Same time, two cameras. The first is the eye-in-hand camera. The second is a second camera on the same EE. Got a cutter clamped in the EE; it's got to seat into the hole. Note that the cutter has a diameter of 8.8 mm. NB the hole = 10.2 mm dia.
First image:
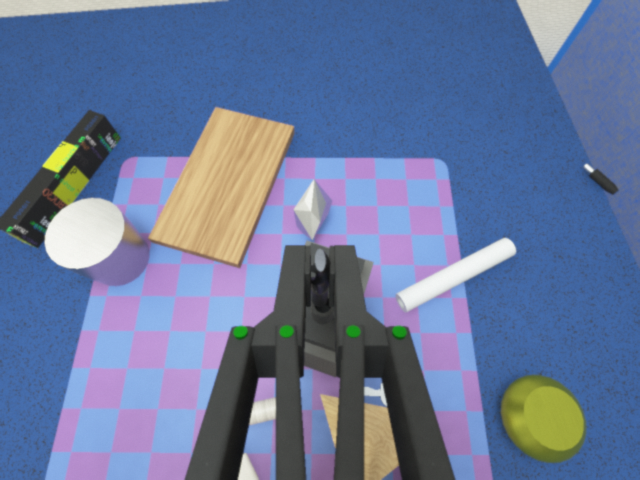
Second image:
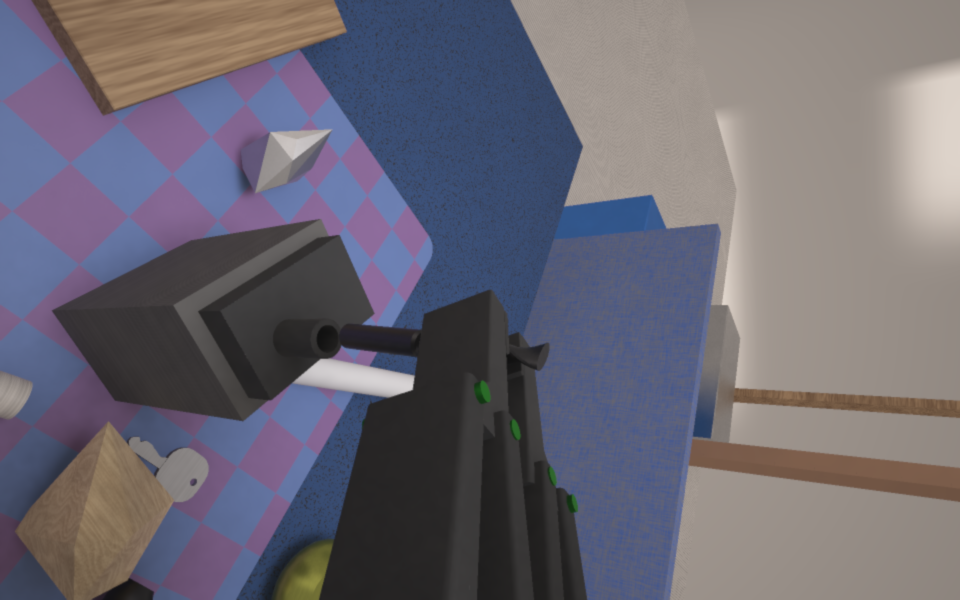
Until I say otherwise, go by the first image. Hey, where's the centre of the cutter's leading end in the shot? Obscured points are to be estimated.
(319, 299)

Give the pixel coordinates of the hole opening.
(322, 304)

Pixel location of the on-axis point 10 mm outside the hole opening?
(323, 300)

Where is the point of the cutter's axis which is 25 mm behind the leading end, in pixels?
(319, 290)

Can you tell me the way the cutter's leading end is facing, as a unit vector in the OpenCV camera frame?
[0.00, 0.33, 0.95]

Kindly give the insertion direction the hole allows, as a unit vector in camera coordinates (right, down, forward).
[0.00, 0.40, 0.92]

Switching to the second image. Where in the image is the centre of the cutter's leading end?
(347, 335)

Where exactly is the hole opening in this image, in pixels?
(327, 338)

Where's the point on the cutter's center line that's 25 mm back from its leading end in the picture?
(398, 341)

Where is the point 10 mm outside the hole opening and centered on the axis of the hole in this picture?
(346, 339)

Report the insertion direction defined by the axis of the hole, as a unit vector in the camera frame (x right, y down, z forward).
[-0.82, 0.03, 0.58]

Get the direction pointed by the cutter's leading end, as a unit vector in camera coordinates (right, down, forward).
[-0.79, -0.03, 0.61]

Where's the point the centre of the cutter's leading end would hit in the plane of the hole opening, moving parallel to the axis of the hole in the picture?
(324, 335)

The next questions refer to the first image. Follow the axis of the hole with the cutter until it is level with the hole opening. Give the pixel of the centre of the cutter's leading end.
(319, 304)

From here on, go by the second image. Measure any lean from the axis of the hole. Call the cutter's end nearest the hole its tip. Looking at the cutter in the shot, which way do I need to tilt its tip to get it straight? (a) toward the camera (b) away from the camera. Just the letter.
a

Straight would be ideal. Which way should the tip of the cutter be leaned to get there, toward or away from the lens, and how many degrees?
Toward the lens, 2.4°

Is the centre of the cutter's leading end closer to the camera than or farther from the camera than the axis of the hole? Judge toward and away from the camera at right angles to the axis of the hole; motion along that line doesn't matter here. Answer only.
closer

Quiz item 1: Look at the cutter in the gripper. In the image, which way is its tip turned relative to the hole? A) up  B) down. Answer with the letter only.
A

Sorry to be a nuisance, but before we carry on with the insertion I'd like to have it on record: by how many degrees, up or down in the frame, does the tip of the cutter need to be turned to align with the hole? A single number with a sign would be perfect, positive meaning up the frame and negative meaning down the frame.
-3.5°
